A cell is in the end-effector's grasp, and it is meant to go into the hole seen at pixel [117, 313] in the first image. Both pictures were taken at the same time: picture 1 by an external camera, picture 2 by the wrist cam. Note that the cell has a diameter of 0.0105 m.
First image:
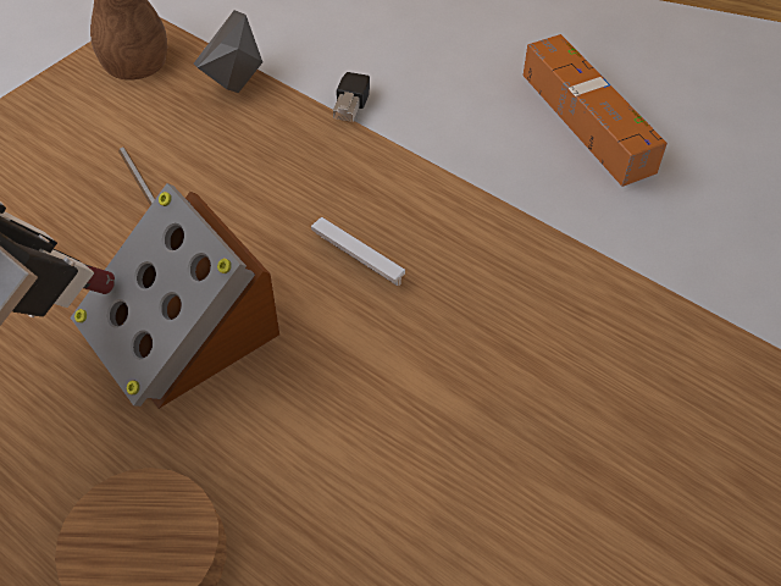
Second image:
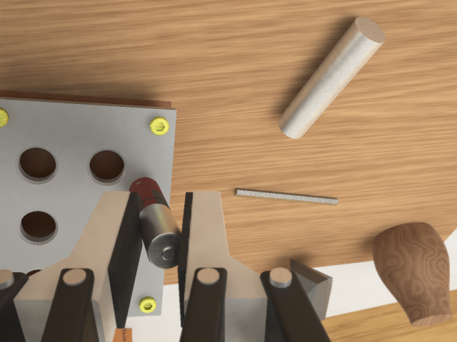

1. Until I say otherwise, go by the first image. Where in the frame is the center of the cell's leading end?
(107, 283)

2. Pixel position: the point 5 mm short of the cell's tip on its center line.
(98, 280)

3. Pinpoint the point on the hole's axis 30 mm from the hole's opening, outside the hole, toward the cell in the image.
(65, 302)

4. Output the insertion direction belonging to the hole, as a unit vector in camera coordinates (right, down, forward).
[0.48, 0.17, 0.86]

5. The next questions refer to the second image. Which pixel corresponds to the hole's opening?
(107, 167)

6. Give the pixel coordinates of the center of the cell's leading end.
(144, 191)

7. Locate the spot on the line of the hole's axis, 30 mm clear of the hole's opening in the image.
(108, 199)

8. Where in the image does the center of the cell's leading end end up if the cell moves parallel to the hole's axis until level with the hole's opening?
(143, 187)

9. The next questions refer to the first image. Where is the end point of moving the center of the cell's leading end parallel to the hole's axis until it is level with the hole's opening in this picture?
(113, 284)

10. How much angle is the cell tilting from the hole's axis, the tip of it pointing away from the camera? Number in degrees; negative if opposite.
-3

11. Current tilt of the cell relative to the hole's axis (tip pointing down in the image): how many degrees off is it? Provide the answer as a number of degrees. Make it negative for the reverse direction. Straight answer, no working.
+2

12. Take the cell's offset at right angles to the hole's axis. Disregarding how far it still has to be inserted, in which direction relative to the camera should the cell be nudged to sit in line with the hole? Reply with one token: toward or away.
toward

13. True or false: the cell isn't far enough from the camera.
False
